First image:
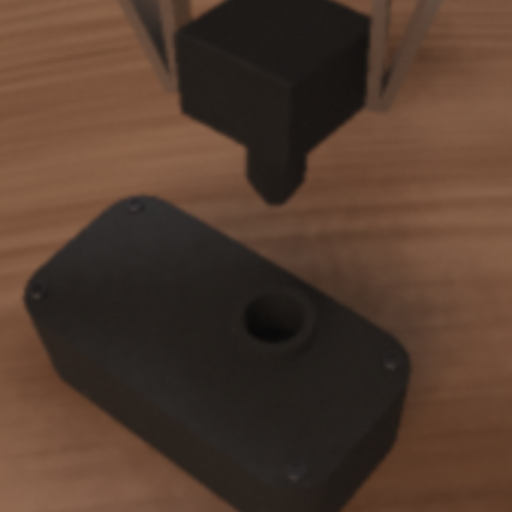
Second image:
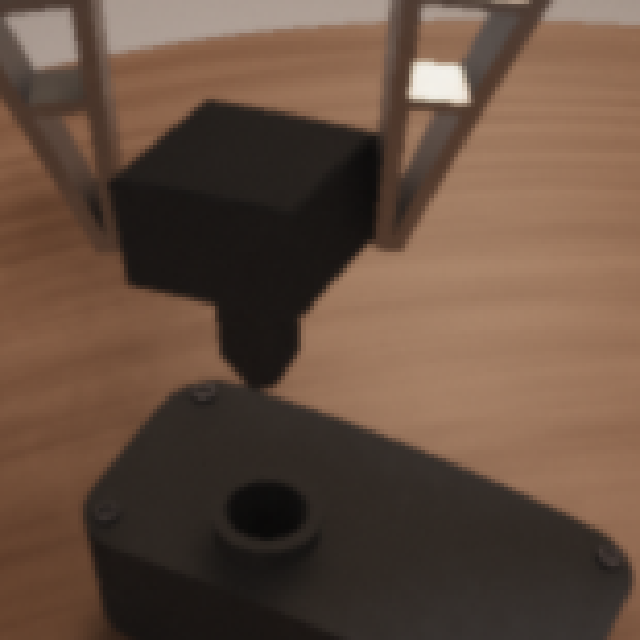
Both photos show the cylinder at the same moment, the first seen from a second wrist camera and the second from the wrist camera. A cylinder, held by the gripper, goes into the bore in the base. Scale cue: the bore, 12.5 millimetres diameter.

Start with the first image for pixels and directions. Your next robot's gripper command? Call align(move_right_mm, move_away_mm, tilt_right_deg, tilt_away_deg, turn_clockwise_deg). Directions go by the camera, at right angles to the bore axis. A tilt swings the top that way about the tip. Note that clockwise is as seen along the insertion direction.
align(-1.5, -2.8, -2, 2, 0)
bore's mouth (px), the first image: [273, 317]
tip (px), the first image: [275, 197]
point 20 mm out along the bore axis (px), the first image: [270, 253]
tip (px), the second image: [262, 379]
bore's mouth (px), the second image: [266, 509]
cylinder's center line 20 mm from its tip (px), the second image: [254, 265]
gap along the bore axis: 32 mm
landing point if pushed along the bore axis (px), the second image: [261, 524]
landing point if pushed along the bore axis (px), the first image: [280, 306]
